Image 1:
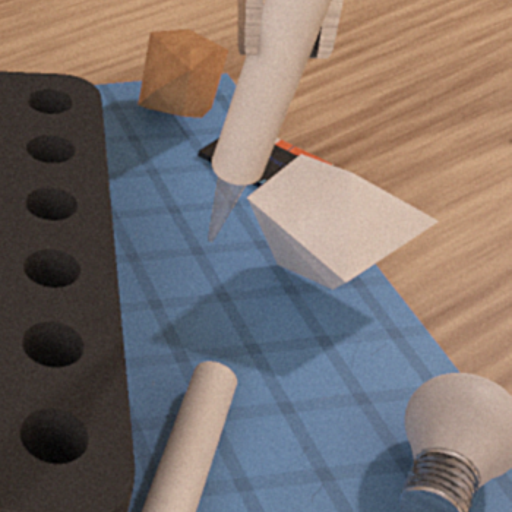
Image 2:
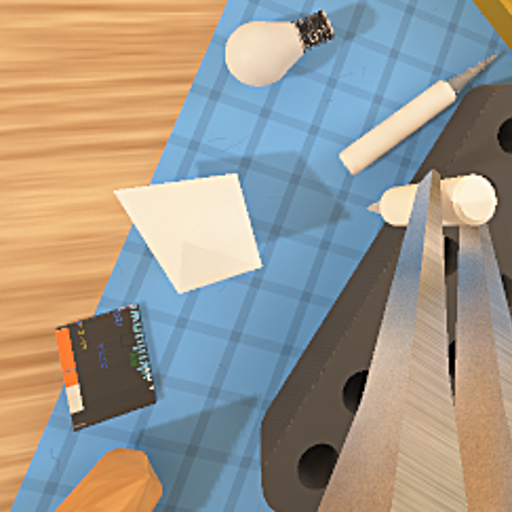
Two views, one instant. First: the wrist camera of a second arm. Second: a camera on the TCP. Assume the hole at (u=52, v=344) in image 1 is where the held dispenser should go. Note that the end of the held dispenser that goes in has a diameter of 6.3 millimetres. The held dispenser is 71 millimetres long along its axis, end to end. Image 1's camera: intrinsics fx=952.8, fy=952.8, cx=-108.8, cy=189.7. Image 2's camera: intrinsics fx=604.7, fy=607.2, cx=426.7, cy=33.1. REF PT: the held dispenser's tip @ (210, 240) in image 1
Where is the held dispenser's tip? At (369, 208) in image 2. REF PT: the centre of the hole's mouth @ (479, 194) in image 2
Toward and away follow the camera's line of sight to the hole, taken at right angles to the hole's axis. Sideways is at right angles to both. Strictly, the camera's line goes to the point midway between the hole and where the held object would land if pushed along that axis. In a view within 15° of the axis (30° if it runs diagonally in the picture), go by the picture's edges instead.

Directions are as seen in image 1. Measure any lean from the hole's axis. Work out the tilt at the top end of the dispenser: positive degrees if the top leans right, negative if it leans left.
+2.9°

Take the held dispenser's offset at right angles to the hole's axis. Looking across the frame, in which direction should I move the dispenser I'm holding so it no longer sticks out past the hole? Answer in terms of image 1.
To the left.

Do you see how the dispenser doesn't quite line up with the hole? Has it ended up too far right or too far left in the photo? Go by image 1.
It's ended up too far right.

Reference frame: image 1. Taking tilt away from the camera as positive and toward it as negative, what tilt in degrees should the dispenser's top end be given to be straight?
+12.2°

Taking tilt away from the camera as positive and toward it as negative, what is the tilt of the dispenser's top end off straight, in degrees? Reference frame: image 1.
-12.2°

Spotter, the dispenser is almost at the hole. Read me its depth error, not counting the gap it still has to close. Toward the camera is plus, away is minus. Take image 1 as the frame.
-28.7 mm

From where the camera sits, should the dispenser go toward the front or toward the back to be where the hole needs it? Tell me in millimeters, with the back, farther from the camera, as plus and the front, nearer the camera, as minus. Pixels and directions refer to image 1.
-28.7 mm
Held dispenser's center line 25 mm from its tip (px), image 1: (238, 164)
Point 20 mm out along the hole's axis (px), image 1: (61, 273)
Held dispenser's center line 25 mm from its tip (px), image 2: (397, 205)
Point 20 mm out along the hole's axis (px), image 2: (503, 204)
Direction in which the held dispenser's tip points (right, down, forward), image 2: [-0.38, 0.28, 0.88]
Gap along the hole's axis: 11.8 mm
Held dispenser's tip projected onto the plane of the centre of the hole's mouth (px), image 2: (363, 201)
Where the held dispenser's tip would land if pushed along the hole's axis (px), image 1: (200, 279)

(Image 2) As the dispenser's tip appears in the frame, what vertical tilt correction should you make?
Tip tilted up
